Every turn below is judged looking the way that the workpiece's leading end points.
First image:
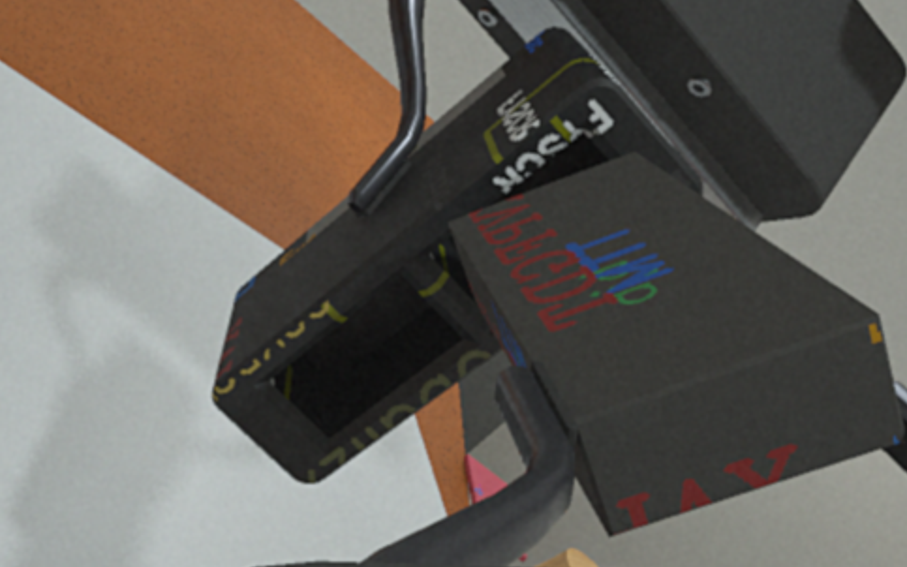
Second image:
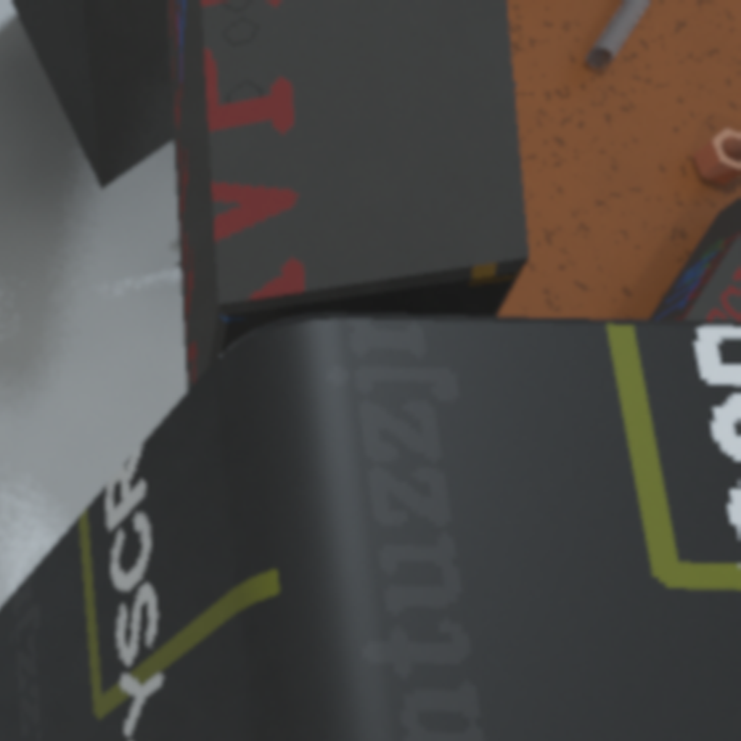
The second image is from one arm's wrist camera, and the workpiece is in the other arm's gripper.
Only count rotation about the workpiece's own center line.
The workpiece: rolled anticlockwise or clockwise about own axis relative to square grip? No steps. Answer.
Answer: anticlockwise
